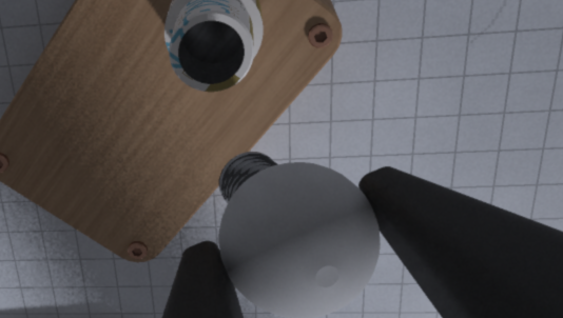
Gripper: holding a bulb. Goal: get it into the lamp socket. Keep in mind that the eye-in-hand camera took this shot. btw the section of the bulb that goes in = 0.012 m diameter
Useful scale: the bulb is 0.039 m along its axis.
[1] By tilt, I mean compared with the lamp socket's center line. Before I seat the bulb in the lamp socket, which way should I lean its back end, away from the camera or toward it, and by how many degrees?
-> Away from the camera, by 7 degrees.
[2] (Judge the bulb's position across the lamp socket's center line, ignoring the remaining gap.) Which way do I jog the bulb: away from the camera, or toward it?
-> toward
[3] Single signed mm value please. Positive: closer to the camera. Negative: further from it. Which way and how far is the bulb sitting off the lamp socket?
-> -21
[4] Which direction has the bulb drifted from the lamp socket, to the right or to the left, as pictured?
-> It has drifted to the right.
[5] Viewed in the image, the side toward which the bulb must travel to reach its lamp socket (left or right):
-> Left
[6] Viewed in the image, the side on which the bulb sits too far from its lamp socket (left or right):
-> Right
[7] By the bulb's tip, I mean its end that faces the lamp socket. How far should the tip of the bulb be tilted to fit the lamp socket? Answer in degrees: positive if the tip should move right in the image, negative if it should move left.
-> +15°
